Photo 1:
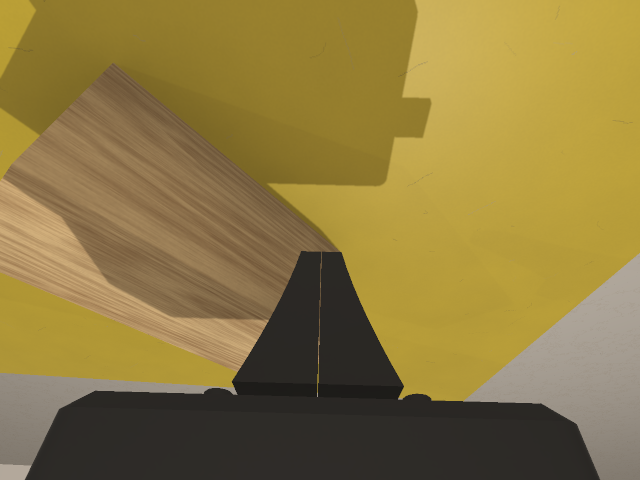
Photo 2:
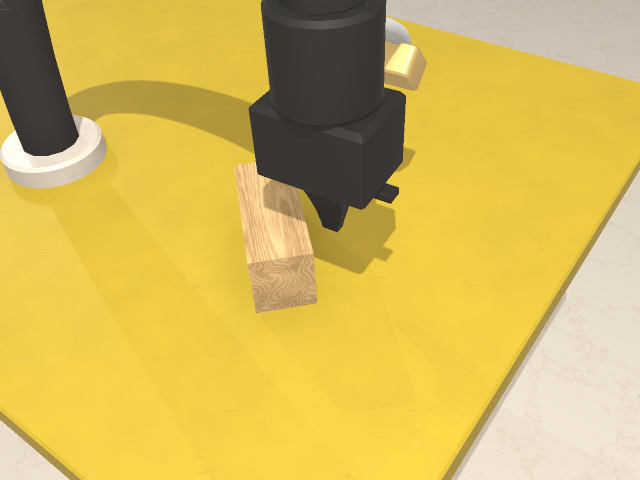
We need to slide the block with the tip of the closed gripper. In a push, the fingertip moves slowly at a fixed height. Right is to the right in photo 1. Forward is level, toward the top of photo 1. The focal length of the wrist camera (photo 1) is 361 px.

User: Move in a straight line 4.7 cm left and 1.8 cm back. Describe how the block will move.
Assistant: It slides, and turns clockwise by about 20° (seen from above).

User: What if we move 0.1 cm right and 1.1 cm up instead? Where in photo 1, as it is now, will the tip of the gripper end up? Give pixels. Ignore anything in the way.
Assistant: (325, 286)

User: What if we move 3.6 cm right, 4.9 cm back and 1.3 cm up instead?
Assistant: (414, 368)
